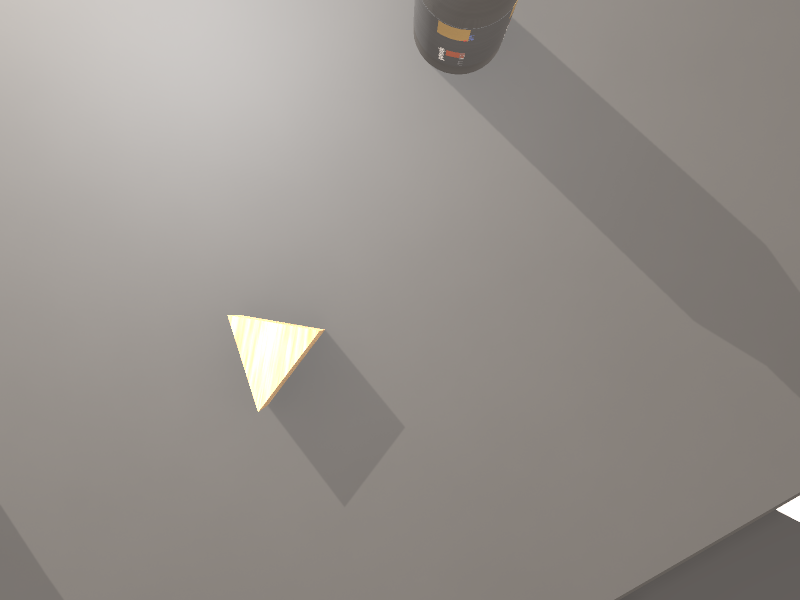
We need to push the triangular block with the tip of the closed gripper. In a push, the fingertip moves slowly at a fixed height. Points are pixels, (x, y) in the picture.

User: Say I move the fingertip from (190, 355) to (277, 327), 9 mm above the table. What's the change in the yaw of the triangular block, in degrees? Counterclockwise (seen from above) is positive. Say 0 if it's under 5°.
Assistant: -43
